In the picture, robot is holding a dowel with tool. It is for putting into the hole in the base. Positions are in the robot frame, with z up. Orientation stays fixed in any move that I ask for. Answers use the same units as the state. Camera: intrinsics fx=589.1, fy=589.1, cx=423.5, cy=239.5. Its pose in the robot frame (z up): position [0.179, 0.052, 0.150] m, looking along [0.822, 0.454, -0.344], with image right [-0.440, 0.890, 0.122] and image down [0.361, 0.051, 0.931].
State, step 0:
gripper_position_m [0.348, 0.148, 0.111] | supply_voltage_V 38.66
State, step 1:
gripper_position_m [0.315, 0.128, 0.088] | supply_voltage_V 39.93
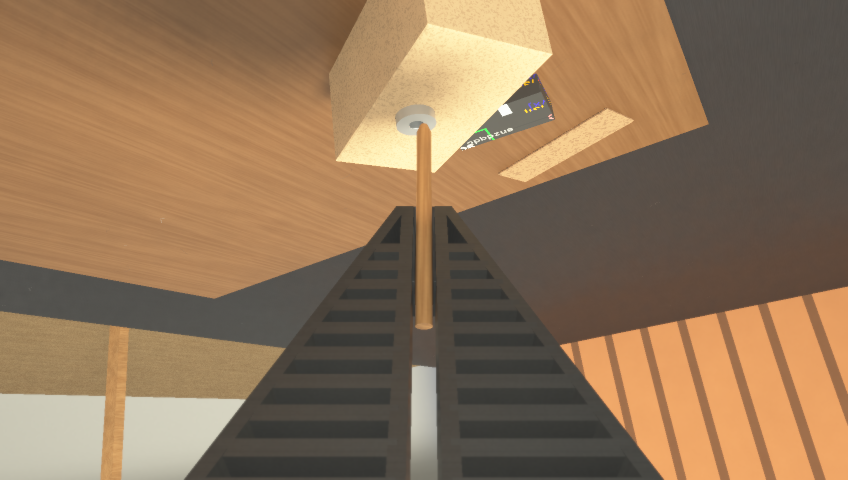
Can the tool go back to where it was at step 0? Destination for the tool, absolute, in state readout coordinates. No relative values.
[0.348, 0.148, 0.111]
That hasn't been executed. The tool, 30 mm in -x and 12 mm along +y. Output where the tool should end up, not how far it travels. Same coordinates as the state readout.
[0.285, 0.140, 0.088]
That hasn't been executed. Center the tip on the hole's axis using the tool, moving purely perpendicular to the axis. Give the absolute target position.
[0.329, 0.133, 0.088]
